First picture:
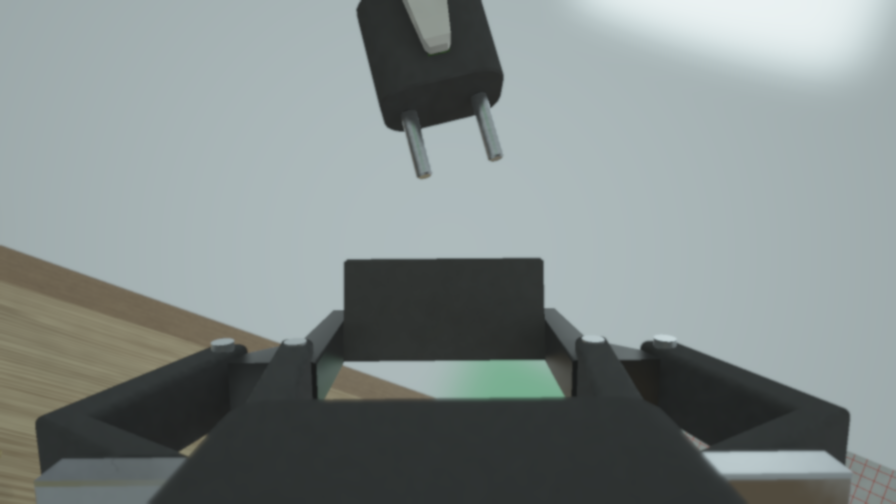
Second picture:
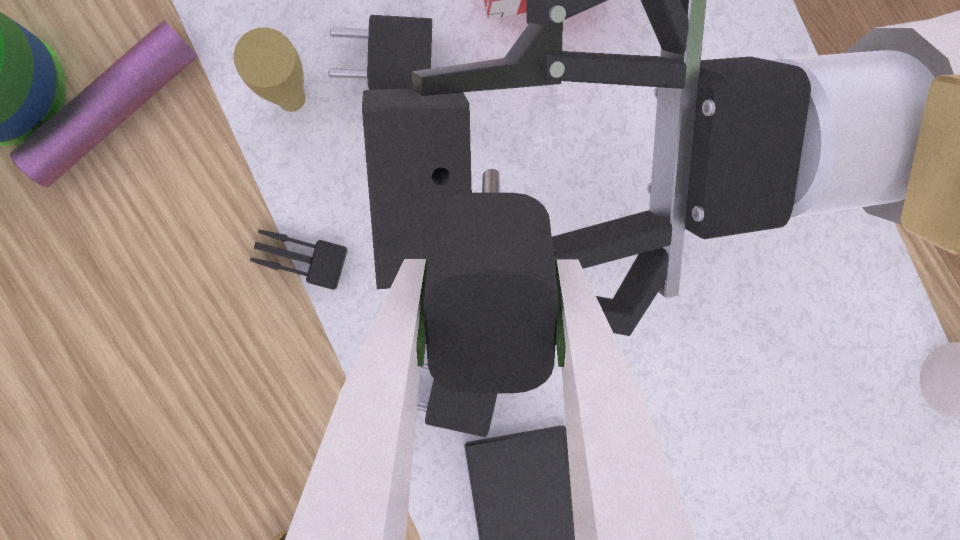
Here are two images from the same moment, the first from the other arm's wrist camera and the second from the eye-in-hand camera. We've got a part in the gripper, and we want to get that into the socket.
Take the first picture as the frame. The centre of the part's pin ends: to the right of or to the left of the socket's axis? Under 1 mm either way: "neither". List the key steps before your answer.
Leading end at [460, 167], socket at [433, 259]
Gap along the axis ≈ 23.1 mm
Pushed straight in, it lands at [461, 257]
Its miss has a component of 27.9 px to the right
Scale that way ≈ 3.77 px/mm
Offset = 27.9 / 3.77 = 7.4 mm
Answer: Right
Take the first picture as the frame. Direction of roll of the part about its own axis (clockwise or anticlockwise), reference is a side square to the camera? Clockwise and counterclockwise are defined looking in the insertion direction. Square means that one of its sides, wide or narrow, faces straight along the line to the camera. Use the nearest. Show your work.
Across its leading end, its midline runs from [417, 178] to [504, 157]
Square to the camera, that would run from [417, 180] to [504, 155]
So it's rolled about 6° anticlockwise
Answer: Anticlockwise
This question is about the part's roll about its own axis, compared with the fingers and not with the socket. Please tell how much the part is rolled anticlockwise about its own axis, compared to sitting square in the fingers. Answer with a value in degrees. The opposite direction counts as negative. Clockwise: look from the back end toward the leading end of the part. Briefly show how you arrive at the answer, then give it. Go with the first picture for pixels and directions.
Across its leading end, its midline runs from [417, 178] to [504, 157]
Square in the fingers, that would run from [417, 178] to [504, 157]
So it's rolled about 0°
Answer: 0
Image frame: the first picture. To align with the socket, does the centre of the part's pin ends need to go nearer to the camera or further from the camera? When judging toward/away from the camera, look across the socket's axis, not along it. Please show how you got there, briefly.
The first picture: leading end at [460, 167], socket at [433, 259]
The second picture: leading end at [491, 209], socket at [442, 209]
Let g be the gap along the axis, d the offset away from the first picture's camera, and s the offset to the right in the first picture
s ≈ 7.4 mm
In the first picture it looks 23.5 mm out along the axis: 1.0 g - 0.04 d = 23.5
In the second picture it looks 11.7 mm across the axis (right is positive): -0.98 d + 0.2 s = 11.7
Solving: g = 23.1 mm, d = -10.4 mm
Answer: Further
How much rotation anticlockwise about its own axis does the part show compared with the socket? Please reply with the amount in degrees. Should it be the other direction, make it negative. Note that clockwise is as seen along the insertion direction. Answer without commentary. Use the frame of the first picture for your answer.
0
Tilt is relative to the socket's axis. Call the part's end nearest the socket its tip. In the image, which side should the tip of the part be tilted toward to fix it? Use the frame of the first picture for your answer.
Left
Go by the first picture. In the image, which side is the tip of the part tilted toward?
Right
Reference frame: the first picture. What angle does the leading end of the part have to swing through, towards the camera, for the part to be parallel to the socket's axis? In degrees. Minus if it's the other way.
-8
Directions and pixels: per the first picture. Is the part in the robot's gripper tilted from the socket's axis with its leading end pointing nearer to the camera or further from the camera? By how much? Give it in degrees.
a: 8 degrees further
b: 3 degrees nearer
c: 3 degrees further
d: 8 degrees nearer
d
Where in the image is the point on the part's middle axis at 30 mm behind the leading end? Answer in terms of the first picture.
[432, 64]
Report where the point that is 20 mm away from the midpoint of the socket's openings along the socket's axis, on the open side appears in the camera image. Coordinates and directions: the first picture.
[433, 187]
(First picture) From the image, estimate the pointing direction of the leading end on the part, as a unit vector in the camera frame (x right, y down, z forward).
[0.25, 0.95, -0.19]
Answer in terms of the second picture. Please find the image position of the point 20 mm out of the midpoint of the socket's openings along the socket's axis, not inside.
[448, 235]
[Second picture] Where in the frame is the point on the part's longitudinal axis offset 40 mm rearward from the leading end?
[491, 315]
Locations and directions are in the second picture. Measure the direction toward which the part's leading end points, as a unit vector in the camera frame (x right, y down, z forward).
[0.01, -0.61, 0.79]
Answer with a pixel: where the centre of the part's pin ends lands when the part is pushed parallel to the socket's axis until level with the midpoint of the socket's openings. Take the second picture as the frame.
[479, 182]
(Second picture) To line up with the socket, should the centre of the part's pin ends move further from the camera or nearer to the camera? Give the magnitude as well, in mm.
Further, 4.2 mm
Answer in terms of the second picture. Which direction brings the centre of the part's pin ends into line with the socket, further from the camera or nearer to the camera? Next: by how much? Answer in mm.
Further, 4.2 mm
